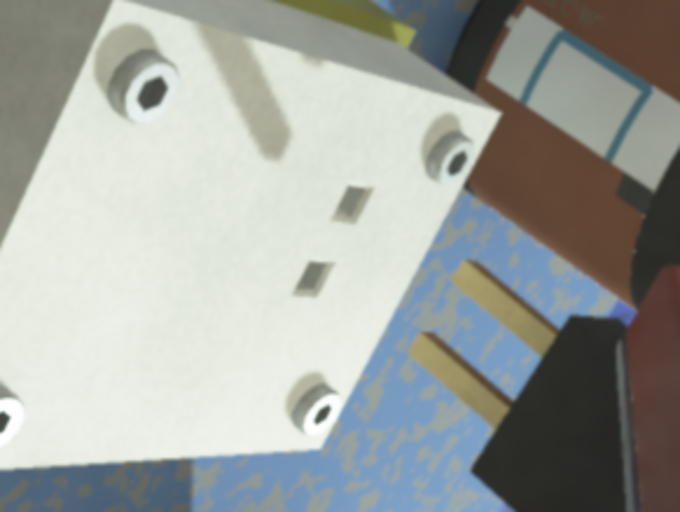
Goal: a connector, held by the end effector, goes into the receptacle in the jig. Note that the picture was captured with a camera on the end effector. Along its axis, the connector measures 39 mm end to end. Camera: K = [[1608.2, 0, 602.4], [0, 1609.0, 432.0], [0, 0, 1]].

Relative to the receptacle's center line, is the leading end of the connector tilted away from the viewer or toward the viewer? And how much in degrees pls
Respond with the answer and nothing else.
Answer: 1 deg toward
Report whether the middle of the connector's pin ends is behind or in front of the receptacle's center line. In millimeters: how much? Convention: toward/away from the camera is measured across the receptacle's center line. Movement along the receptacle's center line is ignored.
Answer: 3.9 mm behind
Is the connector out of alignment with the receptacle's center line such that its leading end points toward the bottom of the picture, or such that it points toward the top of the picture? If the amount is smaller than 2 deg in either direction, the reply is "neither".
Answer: Up
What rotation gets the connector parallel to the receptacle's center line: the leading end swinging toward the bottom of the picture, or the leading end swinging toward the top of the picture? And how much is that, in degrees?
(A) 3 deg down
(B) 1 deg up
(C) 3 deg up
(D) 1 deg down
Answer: A
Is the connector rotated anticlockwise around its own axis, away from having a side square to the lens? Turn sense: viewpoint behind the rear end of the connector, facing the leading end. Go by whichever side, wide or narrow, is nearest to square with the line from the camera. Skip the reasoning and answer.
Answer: Yes
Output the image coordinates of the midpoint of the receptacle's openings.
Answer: (333, 241)
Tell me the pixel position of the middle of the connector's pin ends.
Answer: (441, 306)
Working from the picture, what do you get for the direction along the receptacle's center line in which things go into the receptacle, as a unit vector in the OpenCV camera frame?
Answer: [-0.75, -0.56, 0.35]
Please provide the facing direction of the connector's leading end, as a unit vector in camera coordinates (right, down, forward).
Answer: [-0.72, -0.61, 0.34]
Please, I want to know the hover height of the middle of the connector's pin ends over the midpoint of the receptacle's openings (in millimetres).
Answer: 11.0
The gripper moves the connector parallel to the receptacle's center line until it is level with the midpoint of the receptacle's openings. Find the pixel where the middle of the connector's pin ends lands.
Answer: (358, 244)
